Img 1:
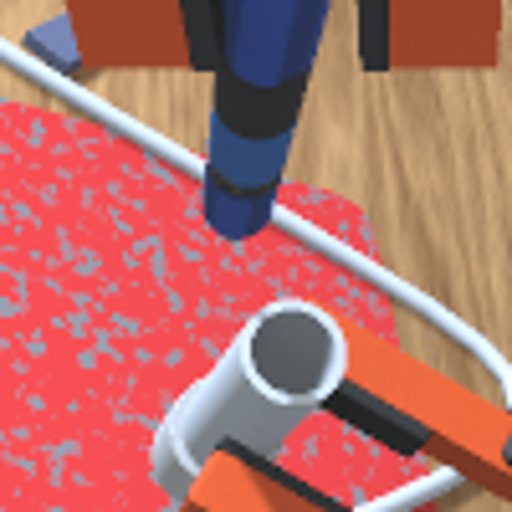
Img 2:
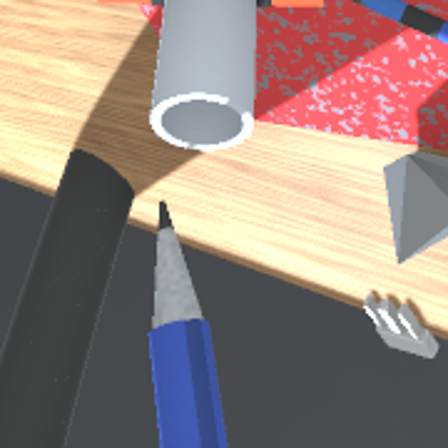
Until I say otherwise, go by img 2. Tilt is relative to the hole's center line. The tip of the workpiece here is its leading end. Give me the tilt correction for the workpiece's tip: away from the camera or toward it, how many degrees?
Away from the camera, 3°
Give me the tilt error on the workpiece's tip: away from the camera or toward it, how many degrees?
Toward the camera, 3°
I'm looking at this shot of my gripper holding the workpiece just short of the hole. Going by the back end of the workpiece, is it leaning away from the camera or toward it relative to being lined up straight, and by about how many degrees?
Away from the camera, 3°
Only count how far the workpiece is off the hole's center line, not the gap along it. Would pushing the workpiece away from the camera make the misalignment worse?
Yes
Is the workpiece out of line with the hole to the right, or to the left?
left
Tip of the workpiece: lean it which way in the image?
Right
